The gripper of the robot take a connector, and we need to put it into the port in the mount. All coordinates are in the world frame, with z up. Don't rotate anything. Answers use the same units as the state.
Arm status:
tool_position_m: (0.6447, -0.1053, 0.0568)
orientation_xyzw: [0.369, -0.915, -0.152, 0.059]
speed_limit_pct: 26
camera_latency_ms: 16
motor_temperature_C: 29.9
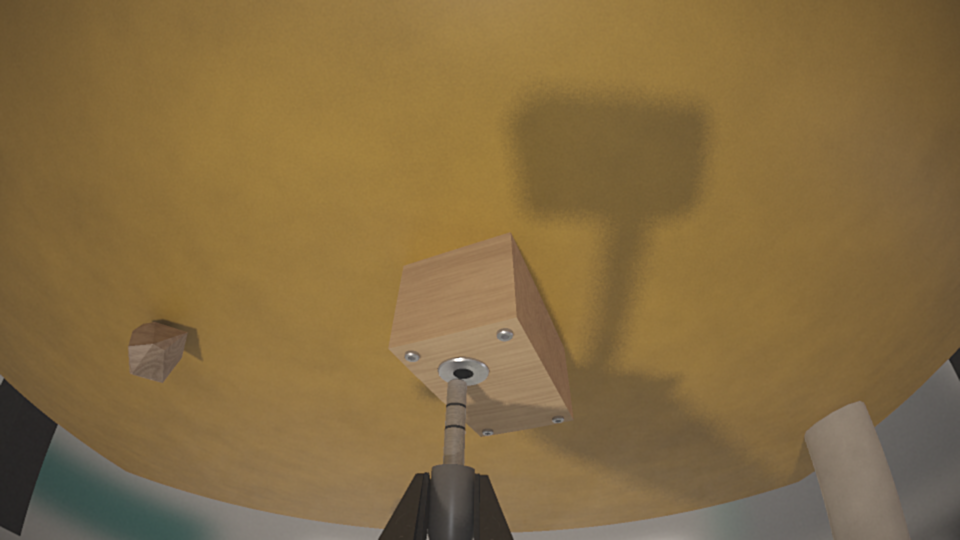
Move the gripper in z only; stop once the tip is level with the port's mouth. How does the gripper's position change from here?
(0.0000, 0.0000, -0.0022)
